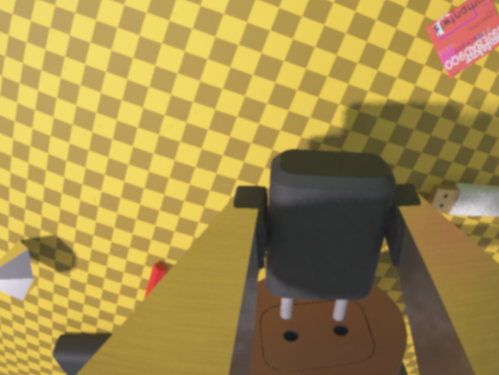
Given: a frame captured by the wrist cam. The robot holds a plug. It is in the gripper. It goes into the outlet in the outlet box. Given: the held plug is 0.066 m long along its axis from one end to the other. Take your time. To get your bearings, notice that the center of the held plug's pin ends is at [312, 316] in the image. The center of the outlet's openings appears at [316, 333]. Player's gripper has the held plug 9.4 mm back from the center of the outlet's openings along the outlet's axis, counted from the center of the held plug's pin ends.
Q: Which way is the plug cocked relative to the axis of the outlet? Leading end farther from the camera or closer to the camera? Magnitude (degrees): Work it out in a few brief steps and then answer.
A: Leading end at [312, 316]
50 mm back along its center line: [328, 208]
If it were straight, that would be at [316, 209]
The difference has a component of 1.4 px farther from the camera
At about 1.94 px/mm, that's 1.4 / 1.94 = 0.7 mm
Its back end leans asin(0.7 / 50) = 1° that way, so its leading end points closer to the camera
Answer: closer, 1°
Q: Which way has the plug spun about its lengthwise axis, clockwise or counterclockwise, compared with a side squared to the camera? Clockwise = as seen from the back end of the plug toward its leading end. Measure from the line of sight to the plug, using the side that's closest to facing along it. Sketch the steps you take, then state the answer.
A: Across its leading end, its midline runs from [280, 315] to [344, 317]
Square to the camera, that would run from [281, 312] to [344, 320]
So it's rolled about 8° counterclockwise
Answer: counterclockwise
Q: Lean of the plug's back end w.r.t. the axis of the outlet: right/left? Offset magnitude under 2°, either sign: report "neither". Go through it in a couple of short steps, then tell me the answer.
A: Leading end at [312, 316]
50 mm back along its center line: [328, 208]
If it were straight, that would be at [316, 209]
The difference has a component of 12.0 px right
At about 3.37 px/mm, that's 12.0 / 3.37 = 3.6 mm
Its back end leans asin(3.6 / 50) = 4° that way, so its leading end points left
Answer: right
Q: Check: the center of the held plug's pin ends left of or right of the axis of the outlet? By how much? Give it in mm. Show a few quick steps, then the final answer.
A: Leading end at [312, 316], outlet at [316, 333]
Gap along the axis ≈ 9.4 mm
Pushed straight in, it lands at [312, 331]
Its miss has a component of 4.2 px left
Scale that way ≈ 2.67 px/mm
Offset = 4.2 / 2.67 = 1.6 mm
Answer: left, 1.6 mm
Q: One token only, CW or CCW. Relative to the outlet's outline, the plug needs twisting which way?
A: CCW
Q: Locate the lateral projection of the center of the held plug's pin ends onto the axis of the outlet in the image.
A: [317, 318]
